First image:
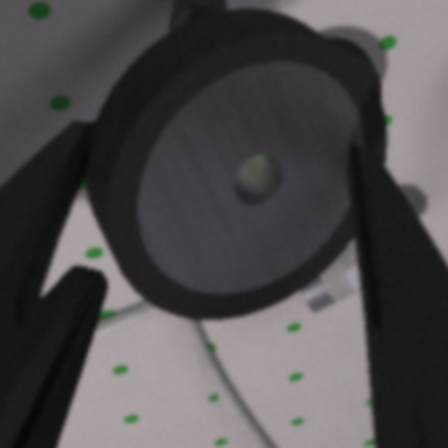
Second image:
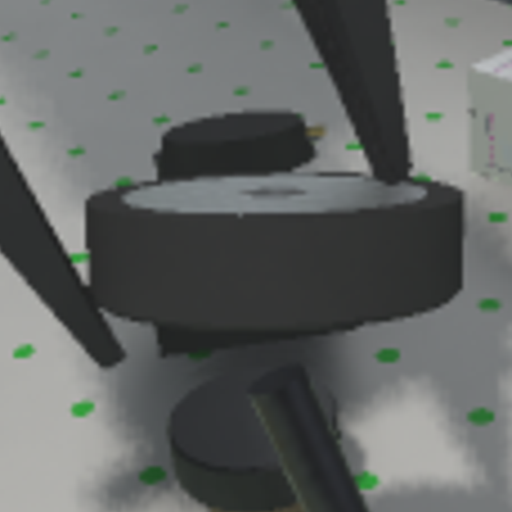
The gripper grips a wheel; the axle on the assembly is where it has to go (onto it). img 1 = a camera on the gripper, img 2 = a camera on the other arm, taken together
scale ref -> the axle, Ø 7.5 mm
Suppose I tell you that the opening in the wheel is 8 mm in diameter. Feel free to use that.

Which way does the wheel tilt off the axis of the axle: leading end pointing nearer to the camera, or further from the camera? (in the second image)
nearer

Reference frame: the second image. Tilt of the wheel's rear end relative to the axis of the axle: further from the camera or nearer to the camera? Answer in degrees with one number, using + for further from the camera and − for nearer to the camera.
2

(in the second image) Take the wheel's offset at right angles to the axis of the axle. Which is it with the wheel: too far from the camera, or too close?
Too far from the camera, 2 mm.

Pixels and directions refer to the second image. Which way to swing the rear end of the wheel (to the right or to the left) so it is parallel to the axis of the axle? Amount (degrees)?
left, 23°

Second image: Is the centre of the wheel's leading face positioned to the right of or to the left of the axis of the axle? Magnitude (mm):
right, 4 mm

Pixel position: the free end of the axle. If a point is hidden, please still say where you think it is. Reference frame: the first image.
[196, 119]

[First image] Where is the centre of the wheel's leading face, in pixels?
[225, 142]

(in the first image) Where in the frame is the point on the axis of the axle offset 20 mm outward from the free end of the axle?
[195, 174]

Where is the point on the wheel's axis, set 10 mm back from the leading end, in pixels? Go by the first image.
[253, 173]

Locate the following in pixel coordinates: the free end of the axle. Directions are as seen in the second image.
[276, 379]

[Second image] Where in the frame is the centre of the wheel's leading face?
[275, 290]

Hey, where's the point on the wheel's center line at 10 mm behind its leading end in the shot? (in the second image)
[274, 207]

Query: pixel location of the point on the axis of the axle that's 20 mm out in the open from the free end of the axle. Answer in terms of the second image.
[208, 231]

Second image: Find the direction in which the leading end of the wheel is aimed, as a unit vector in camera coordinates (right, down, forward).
[-0.02, 0.95, 0.32]

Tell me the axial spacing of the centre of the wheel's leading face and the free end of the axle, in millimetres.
10 mm

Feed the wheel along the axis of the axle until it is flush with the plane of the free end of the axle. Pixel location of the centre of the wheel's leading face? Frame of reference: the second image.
[307, 360]

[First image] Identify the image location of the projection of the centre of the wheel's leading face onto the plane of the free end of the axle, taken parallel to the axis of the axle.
[224, 118]
